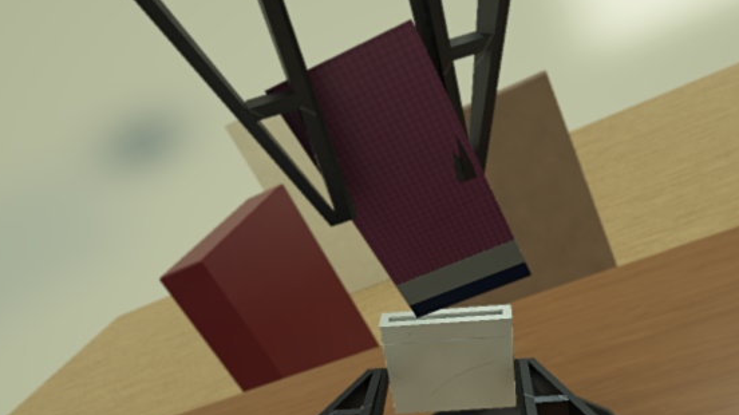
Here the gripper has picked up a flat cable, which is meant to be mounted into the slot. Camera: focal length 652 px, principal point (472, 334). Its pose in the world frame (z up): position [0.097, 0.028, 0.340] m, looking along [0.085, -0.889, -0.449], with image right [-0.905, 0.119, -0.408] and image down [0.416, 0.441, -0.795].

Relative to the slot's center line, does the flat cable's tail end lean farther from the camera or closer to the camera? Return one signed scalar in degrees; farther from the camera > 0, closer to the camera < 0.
-10
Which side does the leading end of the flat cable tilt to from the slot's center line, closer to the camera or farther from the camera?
Farther
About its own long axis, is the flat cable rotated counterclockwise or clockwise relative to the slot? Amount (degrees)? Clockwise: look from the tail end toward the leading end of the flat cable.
Counterclockwise, 1°
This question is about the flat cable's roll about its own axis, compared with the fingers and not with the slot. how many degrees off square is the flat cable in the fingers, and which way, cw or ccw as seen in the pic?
18° cw
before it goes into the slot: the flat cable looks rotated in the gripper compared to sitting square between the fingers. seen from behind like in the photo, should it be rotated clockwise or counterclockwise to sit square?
counterclockwise
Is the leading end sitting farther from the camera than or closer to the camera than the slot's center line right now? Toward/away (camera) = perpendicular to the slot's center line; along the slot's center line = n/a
Closer
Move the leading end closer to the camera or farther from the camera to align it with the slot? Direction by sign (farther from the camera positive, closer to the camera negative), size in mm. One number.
+16
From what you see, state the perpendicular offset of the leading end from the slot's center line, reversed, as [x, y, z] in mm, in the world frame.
[4.8, -16.0, 3.6]
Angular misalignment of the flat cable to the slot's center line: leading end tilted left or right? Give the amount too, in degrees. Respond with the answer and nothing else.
Right, 20°
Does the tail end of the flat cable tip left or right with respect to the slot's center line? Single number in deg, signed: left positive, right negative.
+20
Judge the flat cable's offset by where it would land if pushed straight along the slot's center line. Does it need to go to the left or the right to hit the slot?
left
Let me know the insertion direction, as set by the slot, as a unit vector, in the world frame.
[0.32, -0.11, -0.94]
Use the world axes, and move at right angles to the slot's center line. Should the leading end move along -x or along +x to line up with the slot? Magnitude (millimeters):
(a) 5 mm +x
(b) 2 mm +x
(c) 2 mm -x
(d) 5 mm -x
a
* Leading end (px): (473, 296)
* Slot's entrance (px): (445, 315)
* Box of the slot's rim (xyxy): [389, 310, 502, 321]
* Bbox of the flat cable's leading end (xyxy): [419, 274, 529, 317]
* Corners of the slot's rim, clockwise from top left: (389, 317), (501, 310), (502, 313), (389, 321)
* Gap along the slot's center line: 14 mm
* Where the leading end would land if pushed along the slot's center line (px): (477, 349)
